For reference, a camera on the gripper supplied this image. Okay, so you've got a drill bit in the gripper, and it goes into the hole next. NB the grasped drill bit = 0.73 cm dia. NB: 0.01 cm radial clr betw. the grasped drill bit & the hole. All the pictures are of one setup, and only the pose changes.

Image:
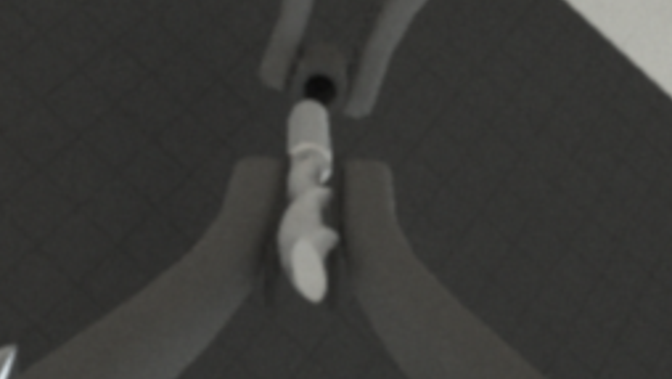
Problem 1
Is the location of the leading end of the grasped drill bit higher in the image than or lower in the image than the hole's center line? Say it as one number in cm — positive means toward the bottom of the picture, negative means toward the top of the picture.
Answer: 0.2
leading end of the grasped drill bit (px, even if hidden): (308, 118)

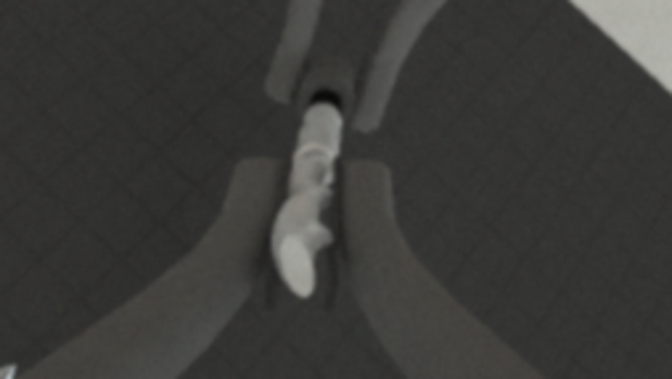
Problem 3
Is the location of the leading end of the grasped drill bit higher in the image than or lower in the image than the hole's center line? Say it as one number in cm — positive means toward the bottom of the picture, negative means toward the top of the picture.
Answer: 0.0
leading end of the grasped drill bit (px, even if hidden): (322, 121)

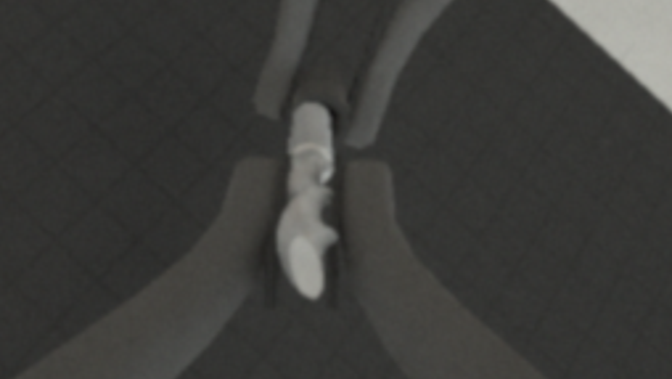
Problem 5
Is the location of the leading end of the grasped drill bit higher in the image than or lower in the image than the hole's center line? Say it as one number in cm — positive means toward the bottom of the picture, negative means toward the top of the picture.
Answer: -0.2
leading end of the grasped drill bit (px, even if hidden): (311, 120)

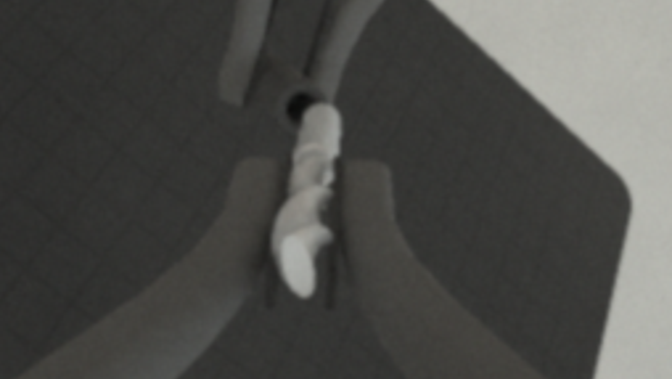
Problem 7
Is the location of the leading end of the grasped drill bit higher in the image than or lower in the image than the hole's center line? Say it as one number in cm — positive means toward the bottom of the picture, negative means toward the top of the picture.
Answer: -0.3
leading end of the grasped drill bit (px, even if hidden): (322, 121)

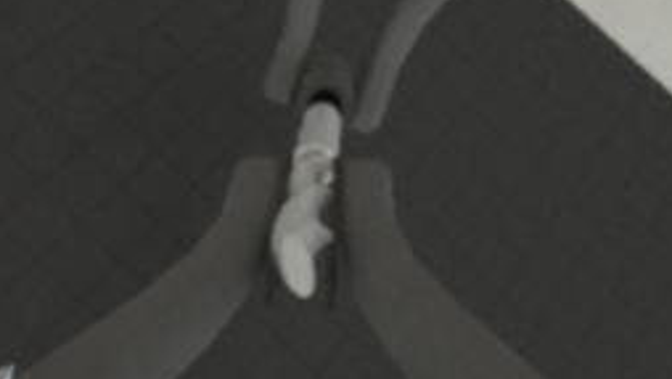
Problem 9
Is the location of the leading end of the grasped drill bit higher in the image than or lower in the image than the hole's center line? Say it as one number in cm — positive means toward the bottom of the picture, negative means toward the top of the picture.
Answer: 0.0
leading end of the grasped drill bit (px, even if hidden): (322, 121)

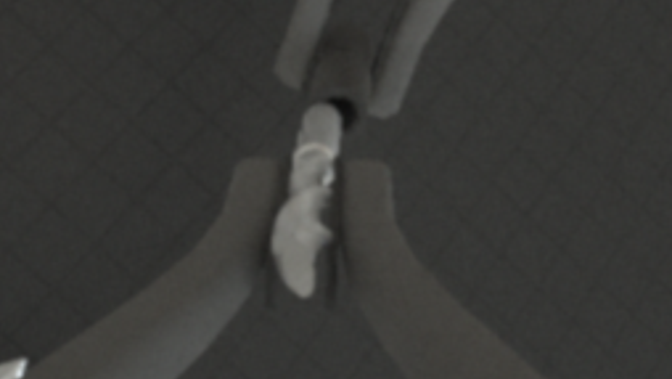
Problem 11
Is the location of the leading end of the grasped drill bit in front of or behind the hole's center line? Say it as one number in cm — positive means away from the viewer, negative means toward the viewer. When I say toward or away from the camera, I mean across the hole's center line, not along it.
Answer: 0.1
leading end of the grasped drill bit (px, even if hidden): (322, 121)

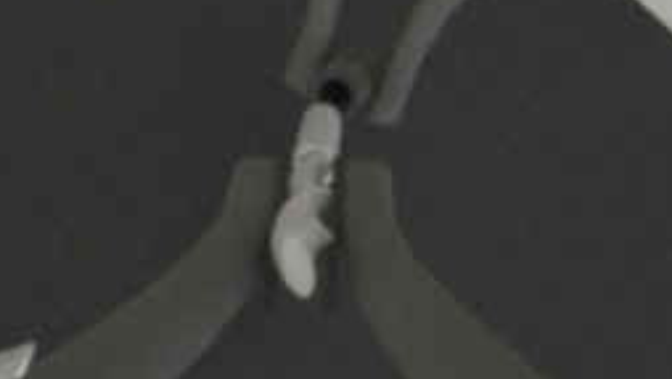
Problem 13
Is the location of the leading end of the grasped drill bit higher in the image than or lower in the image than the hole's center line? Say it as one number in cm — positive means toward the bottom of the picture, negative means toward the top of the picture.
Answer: 0.2
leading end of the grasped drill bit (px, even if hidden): (322, 121)

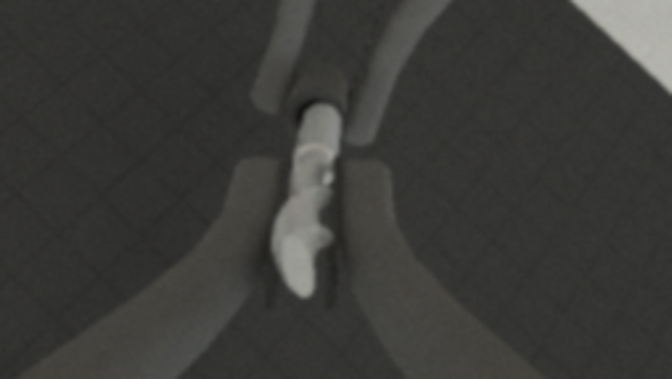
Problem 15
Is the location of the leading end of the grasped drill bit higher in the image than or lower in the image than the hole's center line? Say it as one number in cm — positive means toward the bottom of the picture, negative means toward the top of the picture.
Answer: 0.0
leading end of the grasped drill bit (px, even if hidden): (322, 121)
